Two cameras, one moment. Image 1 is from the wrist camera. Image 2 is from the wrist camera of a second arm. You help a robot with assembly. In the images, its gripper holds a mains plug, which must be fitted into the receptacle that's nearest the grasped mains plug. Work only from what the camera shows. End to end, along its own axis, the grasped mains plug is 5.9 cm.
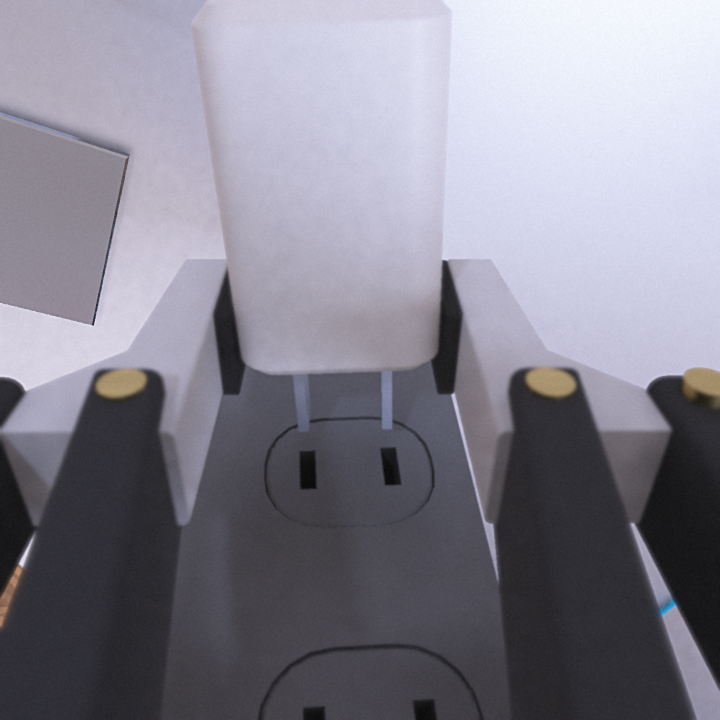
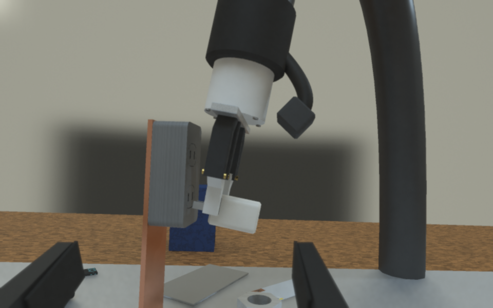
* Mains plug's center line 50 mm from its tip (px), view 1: [327, 79]
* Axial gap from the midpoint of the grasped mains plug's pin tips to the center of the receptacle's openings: 4 mm
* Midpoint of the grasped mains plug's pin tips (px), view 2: [194, 204]
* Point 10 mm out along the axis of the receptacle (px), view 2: [201, 197]
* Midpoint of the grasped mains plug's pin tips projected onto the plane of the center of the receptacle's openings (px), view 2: [190, 203]
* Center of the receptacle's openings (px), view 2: [190, 196]
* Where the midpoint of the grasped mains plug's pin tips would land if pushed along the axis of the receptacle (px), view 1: [345, 435]

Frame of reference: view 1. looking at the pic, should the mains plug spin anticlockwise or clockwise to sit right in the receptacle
anticlockwise

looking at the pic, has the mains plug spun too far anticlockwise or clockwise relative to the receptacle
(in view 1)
clockwise

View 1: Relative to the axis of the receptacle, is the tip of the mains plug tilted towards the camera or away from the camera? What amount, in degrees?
Towards, 9 deg
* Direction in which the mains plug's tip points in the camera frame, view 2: [-0.98, -0.20, 0.08]
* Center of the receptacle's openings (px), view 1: [349, 467]

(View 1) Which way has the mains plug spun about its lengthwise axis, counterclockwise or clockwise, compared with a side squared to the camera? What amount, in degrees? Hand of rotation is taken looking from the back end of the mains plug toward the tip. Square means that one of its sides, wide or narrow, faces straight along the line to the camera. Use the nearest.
Clockwise, 2 deg
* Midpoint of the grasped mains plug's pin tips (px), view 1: [345, 419]
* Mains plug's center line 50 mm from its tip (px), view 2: [248, 215]

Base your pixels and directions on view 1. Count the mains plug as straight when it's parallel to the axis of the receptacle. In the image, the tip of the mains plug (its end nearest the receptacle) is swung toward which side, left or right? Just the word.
right

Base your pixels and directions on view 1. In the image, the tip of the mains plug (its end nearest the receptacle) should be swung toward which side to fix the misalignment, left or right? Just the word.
left

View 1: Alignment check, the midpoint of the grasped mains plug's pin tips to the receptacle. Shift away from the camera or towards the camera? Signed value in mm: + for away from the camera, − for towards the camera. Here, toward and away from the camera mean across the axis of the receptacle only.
-6
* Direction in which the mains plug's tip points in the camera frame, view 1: [0.04, 0.83, 0.55]
